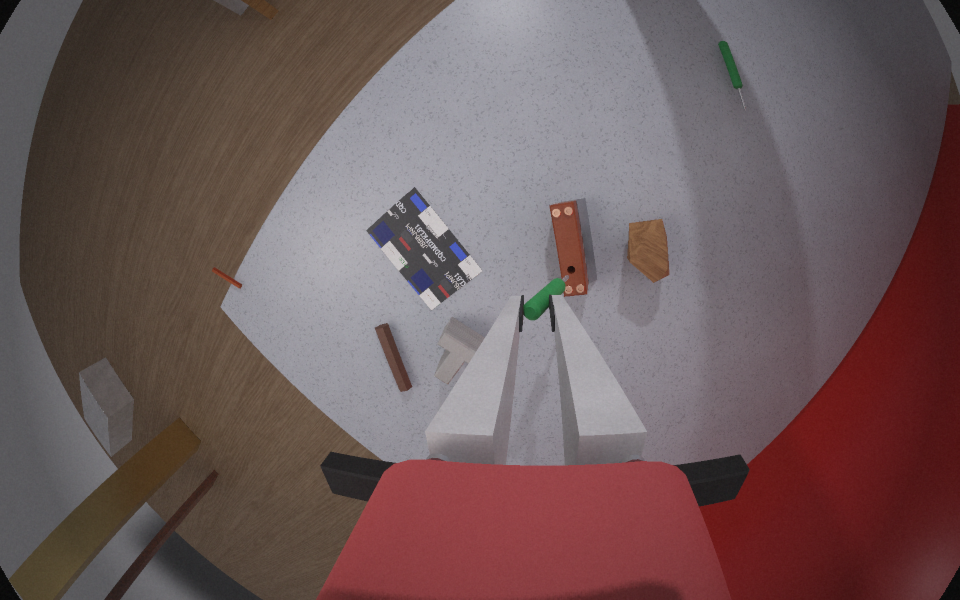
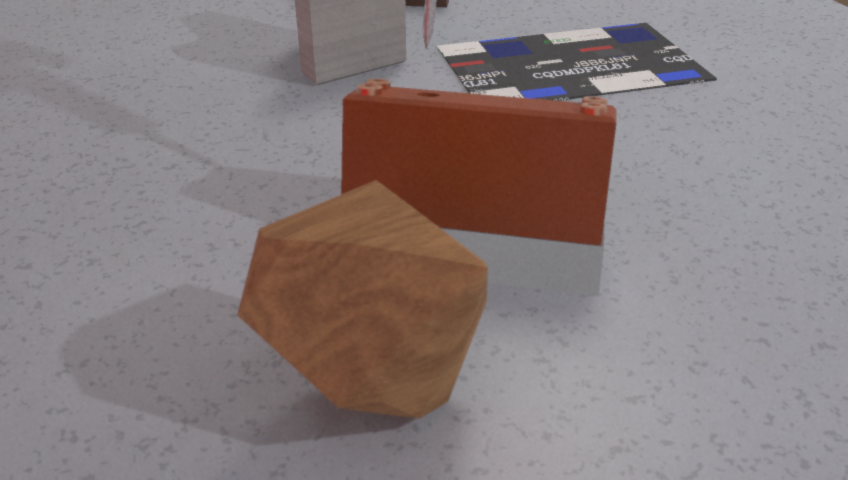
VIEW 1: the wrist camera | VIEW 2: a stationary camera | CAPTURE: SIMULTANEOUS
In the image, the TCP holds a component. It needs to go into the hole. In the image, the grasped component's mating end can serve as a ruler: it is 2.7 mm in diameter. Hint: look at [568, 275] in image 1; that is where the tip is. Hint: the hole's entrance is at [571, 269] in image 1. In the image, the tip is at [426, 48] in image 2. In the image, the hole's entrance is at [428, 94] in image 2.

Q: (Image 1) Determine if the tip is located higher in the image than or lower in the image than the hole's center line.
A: Lower

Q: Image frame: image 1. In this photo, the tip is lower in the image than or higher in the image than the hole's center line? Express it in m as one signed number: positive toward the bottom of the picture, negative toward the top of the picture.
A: 0.001

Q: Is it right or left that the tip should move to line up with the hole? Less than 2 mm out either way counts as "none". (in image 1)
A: none

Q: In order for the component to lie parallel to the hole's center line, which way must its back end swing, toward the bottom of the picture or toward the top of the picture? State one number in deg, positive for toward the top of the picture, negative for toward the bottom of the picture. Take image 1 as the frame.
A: 2

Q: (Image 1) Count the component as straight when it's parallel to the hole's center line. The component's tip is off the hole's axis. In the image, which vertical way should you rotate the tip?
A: Down

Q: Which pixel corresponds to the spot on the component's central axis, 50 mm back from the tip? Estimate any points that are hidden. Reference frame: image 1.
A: [544, 299]

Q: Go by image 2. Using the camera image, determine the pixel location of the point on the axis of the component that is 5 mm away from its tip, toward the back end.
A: [428, 27]

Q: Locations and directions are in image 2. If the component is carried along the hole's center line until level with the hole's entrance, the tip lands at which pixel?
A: [424, 93]

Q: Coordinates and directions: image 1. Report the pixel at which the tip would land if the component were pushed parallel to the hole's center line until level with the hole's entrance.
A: [570, 271]

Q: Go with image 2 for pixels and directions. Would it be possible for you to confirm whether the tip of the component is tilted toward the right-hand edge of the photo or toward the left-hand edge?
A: It is tilted toward the left-hand edge.
